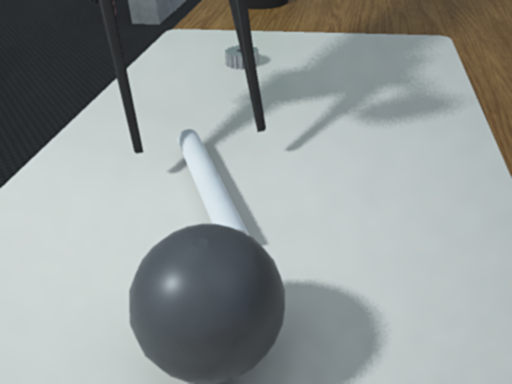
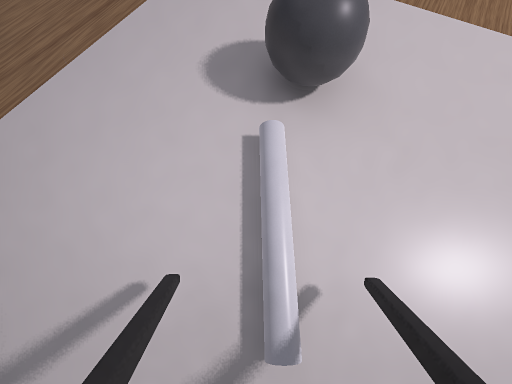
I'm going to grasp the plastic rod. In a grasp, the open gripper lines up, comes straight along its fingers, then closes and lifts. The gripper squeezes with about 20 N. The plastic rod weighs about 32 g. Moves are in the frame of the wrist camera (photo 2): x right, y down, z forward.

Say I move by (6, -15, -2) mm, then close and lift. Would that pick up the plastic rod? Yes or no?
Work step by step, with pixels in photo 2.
Open fingertips: (190, 249) and (377, 253)
Their height above the table: 31 mm
Way in: clear.
Between the pads: nothing. They close 14 mm short of it.
Answer: No

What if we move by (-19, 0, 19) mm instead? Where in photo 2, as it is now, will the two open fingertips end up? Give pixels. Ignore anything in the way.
(156, 266) and (315, 269)

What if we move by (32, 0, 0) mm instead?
(245, 278) and (429, 281)
